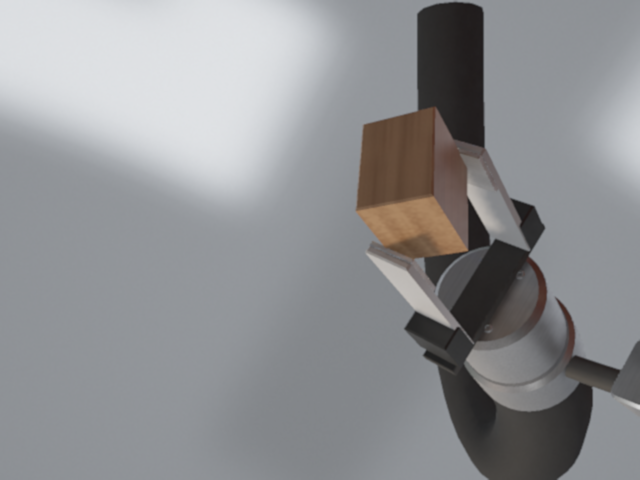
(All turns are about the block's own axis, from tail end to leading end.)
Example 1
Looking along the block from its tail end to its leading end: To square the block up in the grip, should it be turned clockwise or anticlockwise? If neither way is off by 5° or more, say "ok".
Anticlockwise
